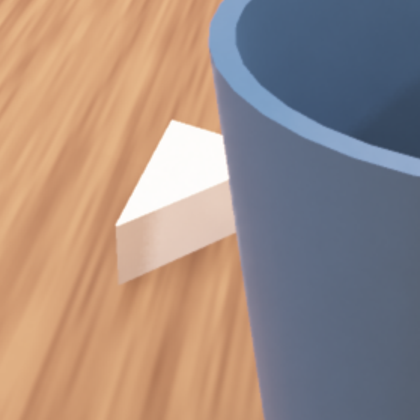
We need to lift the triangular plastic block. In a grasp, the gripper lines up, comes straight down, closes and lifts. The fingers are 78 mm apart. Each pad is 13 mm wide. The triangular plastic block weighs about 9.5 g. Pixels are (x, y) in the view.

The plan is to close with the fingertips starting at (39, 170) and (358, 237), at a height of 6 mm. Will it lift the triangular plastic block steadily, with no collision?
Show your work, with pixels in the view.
Way in: clear.
The fingers overlap it by 9 mm from their tips.
Width at the pads: 23 mm
Once gripped, the pads press on it about 20° from head-on.
Weight: about 9.5 g
Center of mass: (193, 193), 2 mm horizontally from the middle of where it's gripped
The pads can hold that.
Answer: Yes.
